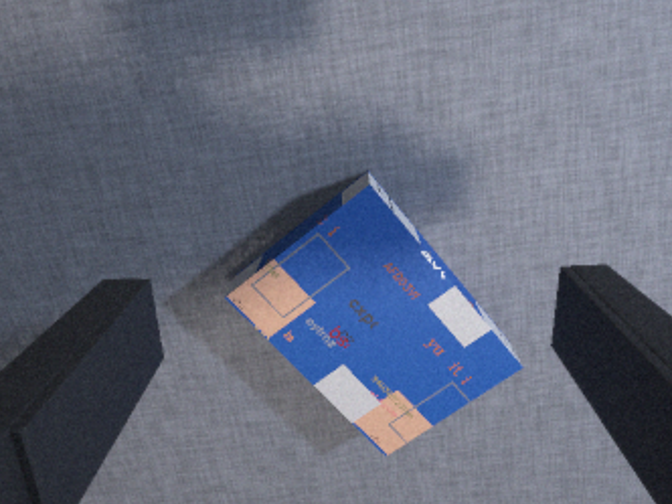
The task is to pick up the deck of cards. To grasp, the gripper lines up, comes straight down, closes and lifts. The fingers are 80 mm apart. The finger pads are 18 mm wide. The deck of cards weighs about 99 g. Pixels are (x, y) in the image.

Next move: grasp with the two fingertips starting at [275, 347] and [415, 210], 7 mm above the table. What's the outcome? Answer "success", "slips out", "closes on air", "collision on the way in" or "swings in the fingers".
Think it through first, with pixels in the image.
Way in: clear.
The fingers overlap it by 12 mm from their tips.
Width at the pads: 70 mm
Once gripped, the pads press on it about 5° from head-on.
Weight: about 99 g
Center of mass: [377, 320], 21 mm horizontally from the middle of where it's gripped
The pads can hold that.
Answer: success
